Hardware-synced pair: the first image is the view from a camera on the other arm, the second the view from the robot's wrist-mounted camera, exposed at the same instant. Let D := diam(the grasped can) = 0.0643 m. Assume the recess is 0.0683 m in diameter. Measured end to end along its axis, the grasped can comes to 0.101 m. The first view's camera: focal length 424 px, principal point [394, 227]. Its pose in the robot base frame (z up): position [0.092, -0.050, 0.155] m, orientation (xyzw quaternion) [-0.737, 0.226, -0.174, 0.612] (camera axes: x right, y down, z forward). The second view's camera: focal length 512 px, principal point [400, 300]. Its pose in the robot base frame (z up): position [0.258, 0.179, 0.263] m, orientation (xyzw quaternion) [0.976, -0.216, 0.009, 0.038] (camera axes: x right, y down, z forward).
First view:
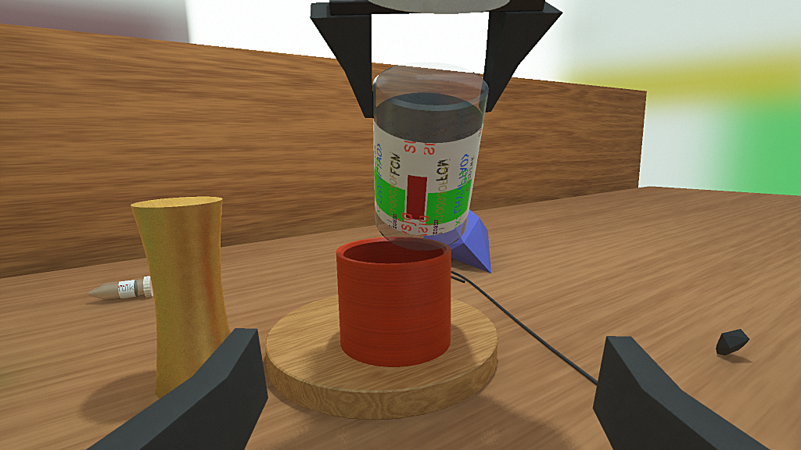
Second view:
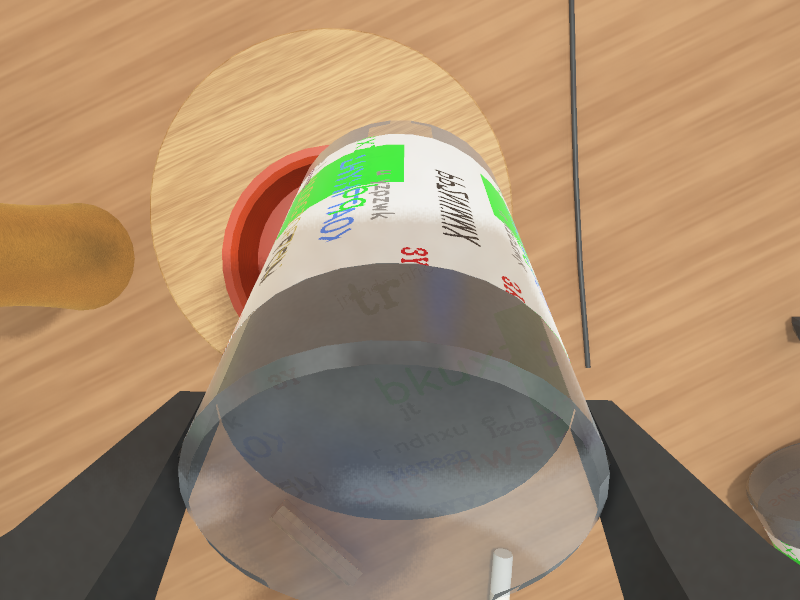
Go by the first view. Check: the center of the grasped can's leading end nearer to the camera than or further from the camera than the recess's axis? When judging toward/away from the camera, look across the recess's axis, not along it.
Further

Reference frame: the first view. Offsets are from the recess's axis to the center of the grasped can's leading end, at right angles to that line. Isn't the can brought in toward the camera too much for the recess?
No

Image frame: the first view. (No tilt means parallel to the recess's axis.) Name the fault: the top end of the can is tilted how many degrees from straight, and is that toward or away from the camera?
30 degrees toward the camera

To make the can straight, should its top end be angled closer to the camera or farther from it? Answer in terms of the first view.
It should be angled farther from the camera.

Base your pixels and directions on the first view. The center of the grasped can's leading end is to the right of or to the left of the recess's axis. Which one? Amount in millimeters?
Right, 19.1 mm

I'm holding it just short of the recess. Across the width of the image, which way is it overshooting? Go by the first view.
To the right.

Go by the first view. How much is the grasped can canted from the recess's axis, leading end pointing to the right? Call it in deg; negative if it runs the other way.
-3
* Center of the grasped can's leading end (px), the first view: [420, 221]
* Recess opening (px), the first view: [393, 248]
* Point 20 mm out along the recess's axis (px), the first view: [392, 220]
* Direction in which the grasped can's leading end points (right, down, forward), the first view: [-0.01, 0.76, 0.65]
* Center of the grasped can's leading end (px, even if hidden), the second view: [399, 223]
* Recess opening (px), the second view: [336, 260]
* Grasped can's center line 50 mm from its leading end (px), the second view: [397, 317]
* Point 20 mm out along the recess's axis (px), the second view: [330, 259]
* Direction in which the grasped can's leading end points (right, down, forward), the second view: [0.01, -0.56, 0.83]
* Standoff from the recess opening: 16.4 mm
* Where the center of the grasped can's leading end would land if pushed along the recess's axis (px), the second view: [398, 227]
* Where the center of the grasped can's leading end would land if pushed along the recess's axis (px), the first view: [420, 243]
